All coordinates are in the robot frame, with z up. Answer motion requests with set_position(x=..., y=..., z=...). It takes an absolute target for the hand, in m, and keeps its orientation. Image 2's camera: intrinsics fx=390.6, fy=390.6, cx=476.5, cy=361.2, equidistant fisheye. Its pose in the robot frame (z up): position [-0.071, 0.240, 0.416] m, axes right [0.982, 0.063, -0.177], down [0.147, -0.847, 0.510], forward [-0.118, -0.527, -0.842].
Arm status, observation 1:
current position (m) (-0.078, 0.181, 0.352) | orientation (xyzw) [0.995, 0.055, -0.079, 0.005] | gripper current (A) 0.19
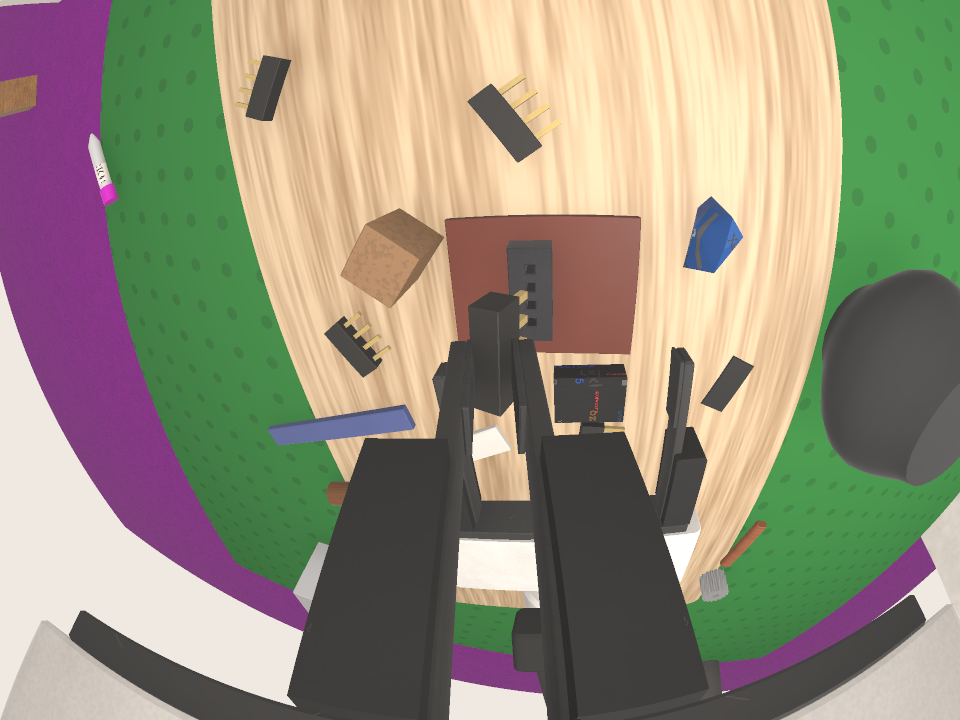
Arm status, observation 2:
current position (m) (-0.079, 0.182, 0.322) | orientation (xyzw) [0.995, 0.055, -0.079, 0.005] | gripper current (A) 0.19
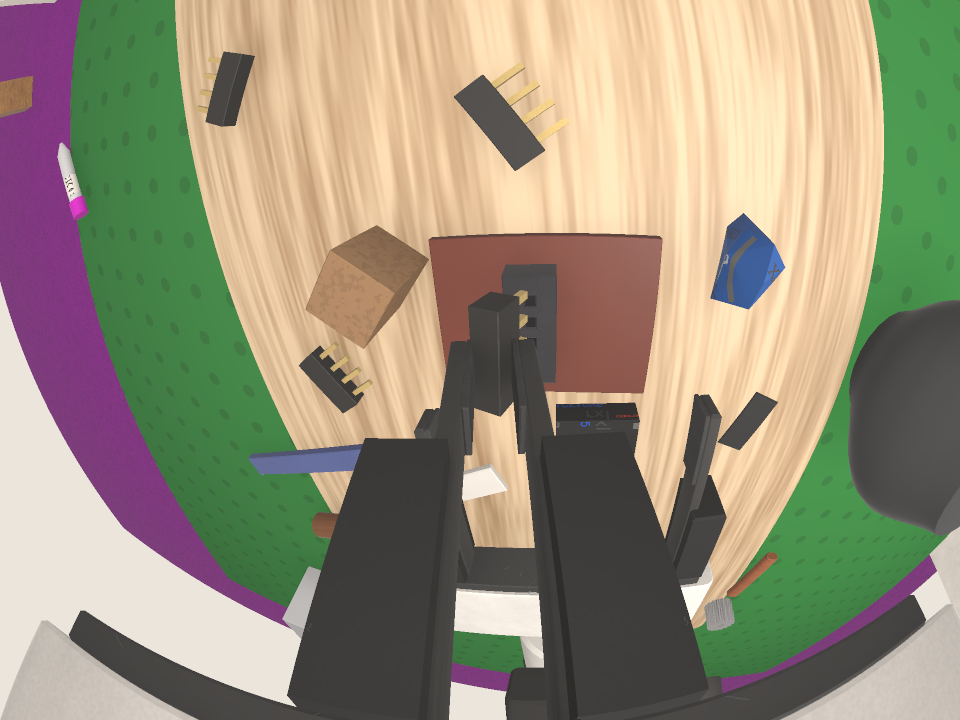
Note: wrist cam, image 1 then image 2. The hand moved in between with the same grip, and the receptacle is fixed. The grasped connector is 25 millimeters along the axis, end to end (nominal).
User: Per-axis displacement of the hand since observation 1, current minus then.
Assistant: (-0.001, 0.001, -0.030)
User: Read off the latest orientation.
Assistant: [0.995, 0.055, -0.079, 0.005]
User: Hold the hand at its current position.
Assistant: set_position(x=-0.079, y=0.182, z=0.322)
